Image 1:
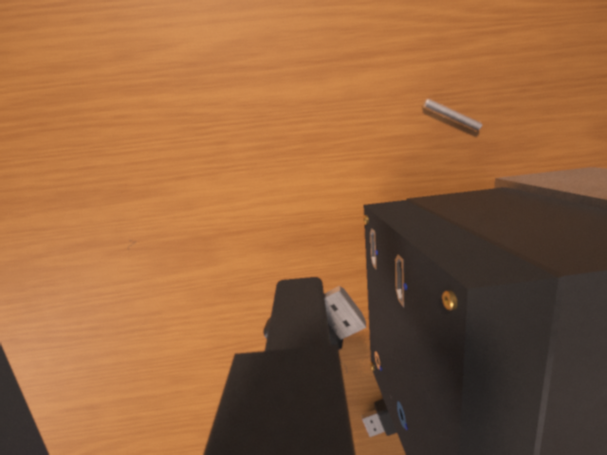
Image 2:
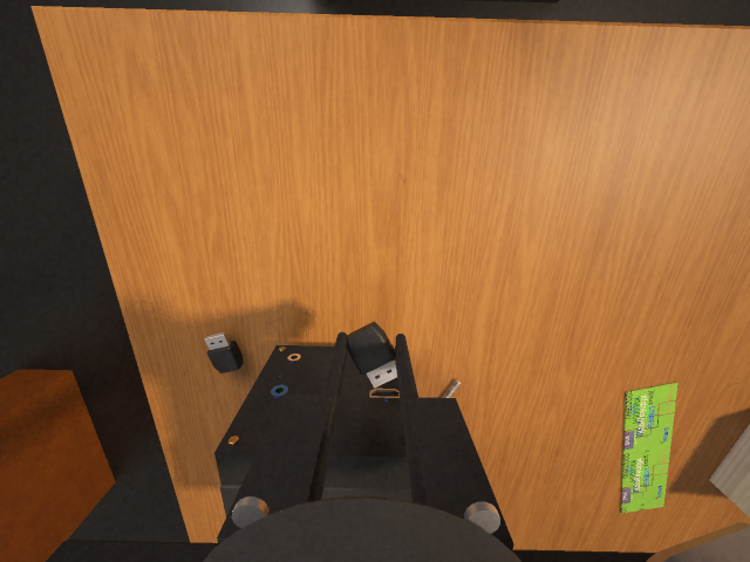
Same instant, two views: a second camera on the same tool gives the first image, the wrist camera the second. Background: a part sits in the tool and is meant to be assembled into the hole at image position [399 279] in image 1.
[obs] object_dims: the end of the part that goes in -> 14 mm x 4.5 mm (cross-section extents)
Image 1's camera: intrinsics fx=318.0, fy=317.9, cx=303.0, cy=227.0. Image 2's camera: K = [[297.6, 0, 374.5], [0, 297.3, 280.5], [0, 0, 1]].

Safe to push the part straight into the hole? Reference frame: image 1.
No. Swing the part's back end 19° up in the image and 27° closer to the camera, pivoting on its tip. Move the part 5.7 mm up in the image and 10.4 mm farther from the camera. Then guide it straight in.
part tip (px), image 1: (353, 304)
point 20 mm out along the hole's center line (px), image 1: (338, 286)
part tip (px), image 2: (387, 379)
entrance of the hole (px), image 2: (385, 393)
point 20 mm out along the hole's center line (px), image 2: (386, 361)
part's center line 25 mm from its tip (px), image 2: (362, 333)
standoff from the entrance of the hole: 17.9 mm
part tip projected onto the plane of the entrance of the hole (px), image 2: (386, 410)
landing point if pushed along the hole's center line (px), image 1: (414, 296)

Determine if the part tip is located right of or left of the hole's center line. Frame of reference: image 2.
right

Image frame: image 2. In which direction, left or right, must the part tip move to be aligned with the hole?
left
